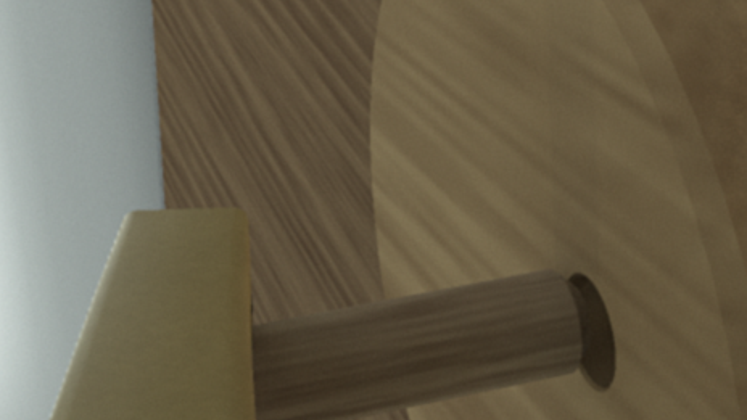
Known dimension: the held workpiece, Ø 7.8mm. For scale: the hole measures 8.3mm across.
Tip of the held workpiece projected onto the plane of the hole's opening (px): [578, 317]
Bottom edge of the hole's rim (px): [601, 388]
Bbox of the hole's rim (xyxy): [565, 276, 614, 388]
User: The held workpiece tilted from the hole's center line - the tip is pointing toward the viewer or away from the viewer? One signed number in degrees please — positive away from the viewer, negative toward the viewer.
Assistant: 0
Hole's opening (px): [589, 332]
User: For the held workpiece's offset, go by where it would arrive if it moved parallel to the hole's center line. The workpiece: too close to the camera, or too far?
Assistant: Too far
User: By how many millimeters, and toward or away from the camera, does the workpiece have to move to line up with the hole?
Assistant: 1.4 mm toward the camera.
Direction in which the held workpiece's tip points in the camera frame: [0.96, -0.13, 0.26]
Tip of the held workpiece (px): [576, 317]
